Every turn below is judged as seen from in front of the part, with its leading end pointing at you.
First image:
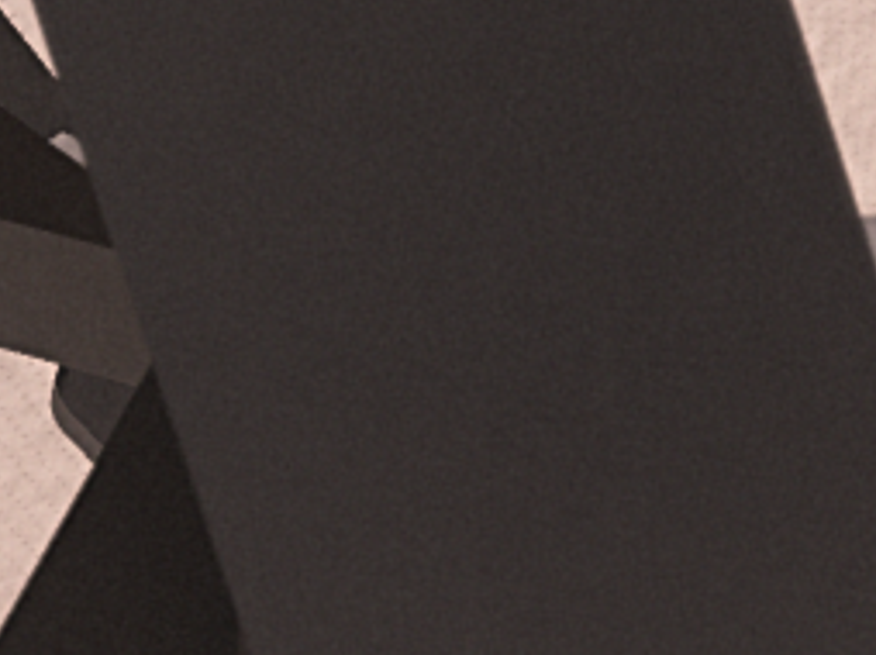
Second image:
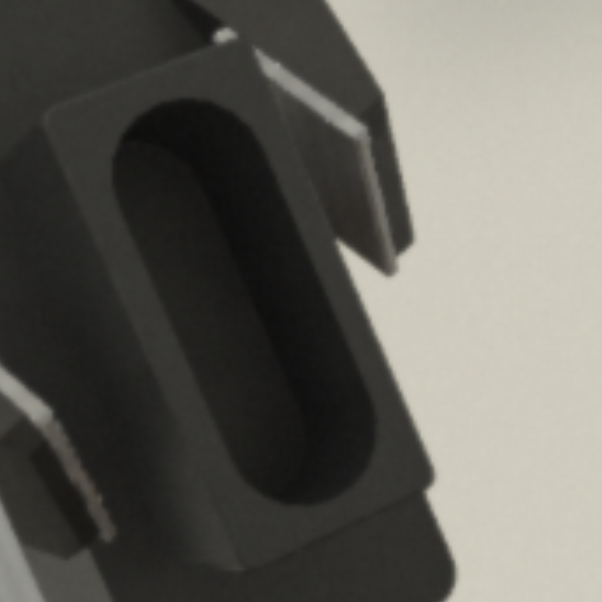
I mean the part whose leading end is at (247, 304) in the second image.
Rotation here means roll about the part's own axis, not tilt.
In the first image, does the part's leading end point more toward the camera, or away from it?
away

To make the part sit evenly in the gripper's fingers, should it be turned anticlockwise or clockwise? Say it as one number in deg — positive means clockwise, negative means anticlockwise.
-18

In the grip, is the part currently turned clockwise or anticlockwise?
clockwise
